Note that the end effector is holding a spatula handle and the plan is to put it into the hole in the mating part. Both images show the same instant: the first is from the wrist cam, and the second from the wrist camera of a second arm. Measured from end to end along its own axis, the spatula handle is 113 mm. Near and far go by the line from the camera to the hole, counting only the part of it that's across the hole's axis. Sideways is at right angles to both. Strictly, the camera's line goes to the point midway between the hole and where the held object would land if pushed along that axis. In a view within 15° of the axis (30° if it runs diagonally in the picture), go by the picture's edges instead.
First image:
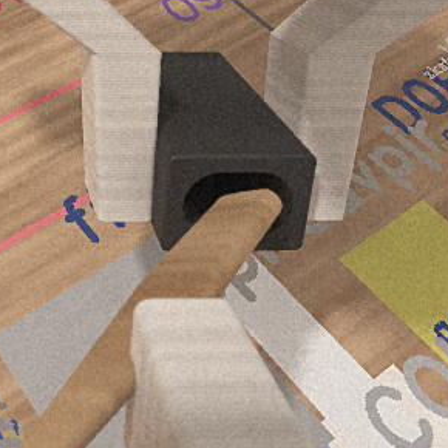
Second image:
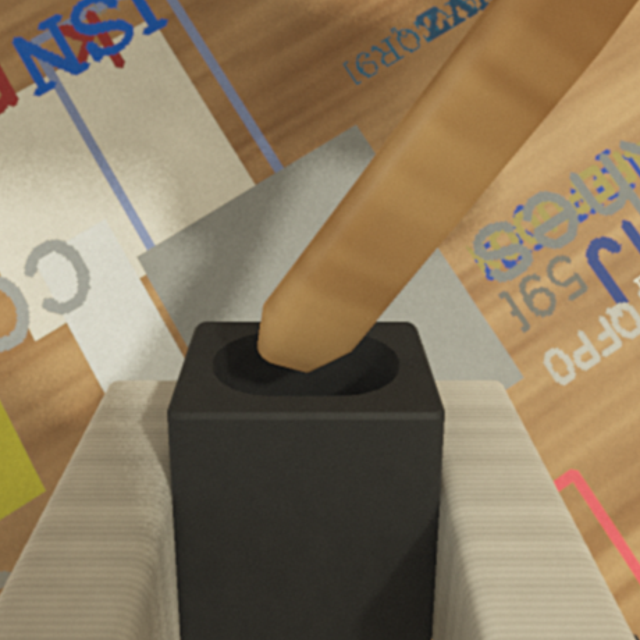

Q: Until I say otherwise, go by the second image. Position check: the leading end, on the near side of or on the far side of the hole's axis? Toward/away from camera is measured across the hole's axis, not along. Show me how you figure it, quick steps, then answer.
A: The second image: leading end at (285,357), hole at (306,361)
The first image: leading end at (254,198), hole at (237,205)
Let g be the gap along the axis, d the offset away from the second image's camera, and s the offset to the right in the second image
s ≈ -1.9 mm
In the second image it looks 0.4 mm out along the axis: 0.87 g + 0.49 d + 0.01 s = 0.4
In the first image it looks 2.8 mm across the axis (right is positive): -0.54 d - 0.84 s = 2.8
Solving: g = 1.7 mm, d = -2.2 mm
=> Near side

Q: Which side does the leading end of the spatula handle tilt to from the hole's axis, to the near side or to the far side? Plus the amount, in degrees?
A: 8° to the far side

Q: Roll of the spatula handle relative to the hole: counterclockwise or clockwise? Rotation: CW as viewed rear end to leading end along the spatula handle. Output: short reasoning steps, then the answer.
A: Across its leading end, its midline runs from (258,349) to (311,364)
Matched to the hole, that would run from (257,341) to (312,372)
So it's rolled about 22° counterclockwise
=> Counterclockwise

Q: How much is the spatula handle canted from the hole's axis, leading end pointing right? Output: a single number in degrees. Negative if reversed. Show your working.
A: Leading end at (285,357)
30 mm back along its center line: (495,92)
If it were straight, that would be at (282,21)
The difference has a component of 208.5 px right
At about 12.6 px/mm, that's 208.5 / 12.6 = 16.5 mm
Its rear end leans asin(16.5 / 30) = 33° that way, so its leading end points left
=> -33

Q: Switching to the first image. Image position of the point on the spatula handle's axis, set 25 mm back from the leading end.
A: (205,257)

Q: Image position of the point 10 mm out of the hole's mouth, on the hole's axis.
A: (259,239)

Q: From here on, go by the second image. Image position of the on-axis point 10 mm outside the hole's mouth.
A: (306,263)

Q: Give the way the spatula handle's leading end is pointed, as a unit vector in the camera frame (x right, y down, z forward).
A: [-0.55, 0.77, 0.32]

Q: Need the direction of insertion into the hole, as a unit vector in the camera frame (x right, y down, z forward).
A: [0.00, 0.97, 0.26]

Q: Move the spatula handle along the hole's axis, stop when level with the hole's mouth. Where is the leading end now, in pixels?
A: (285,373)

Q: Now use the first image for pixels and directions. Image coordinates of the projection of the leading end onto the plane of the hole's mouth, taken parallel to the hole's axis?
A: (251,192)

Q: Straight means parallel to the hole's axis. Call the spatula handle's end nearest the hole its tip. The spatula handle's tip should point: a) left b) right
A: a

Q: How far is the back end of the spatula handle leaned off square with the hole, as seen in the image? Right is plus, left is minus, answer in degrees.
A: -23°
